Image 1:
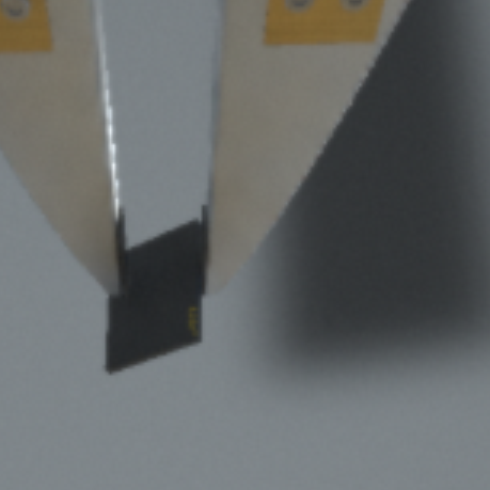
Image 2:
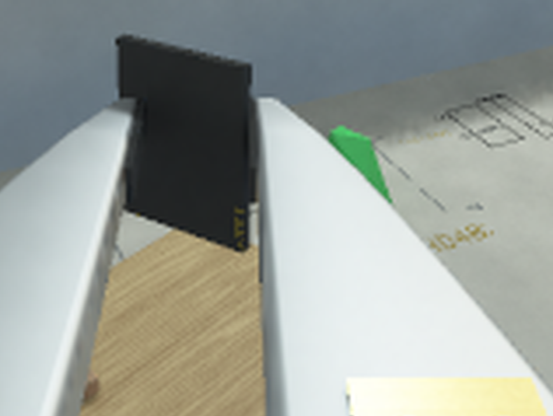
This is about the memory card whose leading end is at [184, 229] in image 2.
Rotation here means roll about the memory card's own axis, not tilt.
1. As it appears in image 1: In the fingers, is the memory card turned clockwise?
No
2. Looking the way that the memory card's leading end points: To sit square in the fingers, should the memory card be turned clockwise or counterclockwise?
Counterclockwise
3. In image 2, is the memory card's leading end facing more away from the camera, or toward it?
Away
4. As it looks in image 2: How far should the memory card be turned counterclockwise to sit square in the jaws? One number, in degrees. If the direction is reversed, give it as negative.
31
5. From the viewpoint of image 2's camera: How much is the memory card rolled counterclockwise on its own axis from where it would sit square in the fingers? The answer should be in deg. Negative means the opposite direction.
-31
